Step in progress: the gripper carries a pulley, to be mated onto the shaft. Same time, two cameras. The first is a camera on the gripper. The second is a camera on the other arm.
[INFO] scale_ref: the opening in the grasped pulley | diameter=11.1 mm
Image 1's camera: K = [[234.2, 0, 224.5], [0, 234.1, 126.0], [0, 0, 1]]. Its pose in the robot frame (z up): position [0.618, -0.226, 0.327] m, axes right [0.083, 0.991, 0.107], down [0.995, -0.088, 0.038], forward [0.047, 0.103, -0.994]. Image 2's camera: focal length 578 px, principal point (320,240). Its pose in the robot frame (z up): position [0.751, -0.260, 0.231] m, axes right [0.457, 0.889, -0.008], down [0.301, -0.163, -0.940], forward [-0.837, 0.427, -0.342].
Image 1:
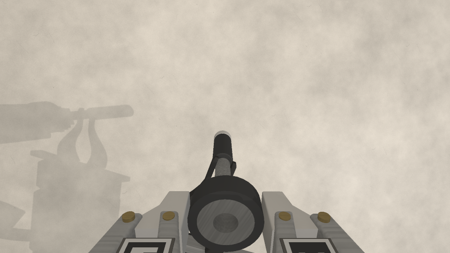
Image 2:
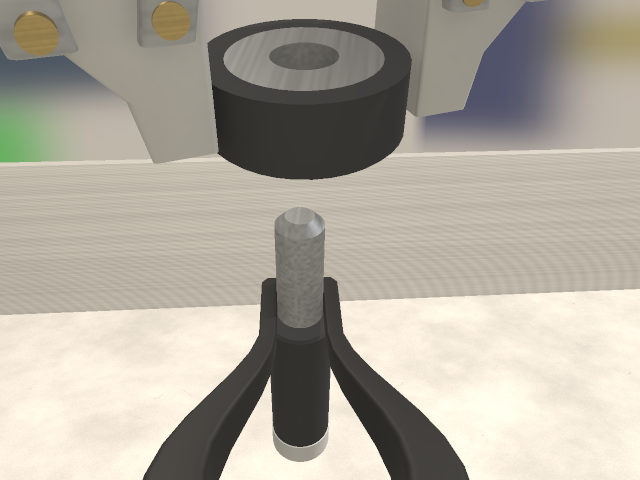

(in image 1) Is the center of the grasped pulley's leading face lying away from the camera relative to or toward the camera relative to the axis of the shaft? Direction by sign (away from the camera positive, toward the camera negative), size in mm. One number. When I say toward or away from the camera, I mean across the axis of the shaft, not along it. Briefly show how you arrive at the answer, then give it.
Image 1: leading end at (225,203), shaft at (222,186)
Image 2: leading end at (305,127), shaft at (299,215)
Let g be the gap along the axis, d the offset away from image 1's camera, and s the offset to the right in image 1
s ≈ 1.5 mm
In image 1 it looks 8.5 mm out along the axis: 0.55 g + 0.84 d - 0.01 s = 8.5
In image 2 it looks 15.1 mm out along the axis: 0.82 g - 0.53 d + 0.22 s = 15.1
Solving: g = 17.3 mm, d = -1.2 mm
Answer: -1.2
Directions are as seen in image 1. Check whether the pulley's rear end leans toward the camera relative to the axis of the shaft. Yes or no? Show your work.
Leading end at (225,203)
10 mm back along its center line: (225,218)
If it were straight, that would be at (226,218)
The difference has a component of 0.5 px away from the camera
At about 1.82 px/mm, that's 0.5 / 1.82 = 0.3 mm
Its rear end leans asin(0.3 / 10) = 2° that way, so its leading end points toward the camera
Answer: no
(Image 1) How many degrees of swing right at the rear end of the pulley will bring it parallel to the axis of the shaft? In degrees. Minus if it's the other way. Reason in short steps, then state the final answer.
Leading end at (225,203)
10 mm back along its center line: (225,218)
If it were straight, that would be at (226,218)
The difference has a component of 0.6 px left
At about 2.23 px/mm, that's 0.6 / 2.23 = 0.3 mm
Its rear end leans asin(0.3 / 10) = 2° that way, so its leading end points right
Answer: 2
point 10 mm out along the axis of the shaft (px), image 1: (222,196)
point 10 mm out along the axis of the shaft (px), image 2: (299,169)
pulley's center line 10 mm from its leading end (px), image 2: (304,72)
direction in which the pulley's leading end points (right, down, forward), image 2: [-0.01, 0.77, 0.64]
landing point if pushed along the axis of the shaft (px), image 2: (304,210)
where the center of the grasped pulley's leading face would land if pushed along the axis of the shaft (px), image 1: (225,184)
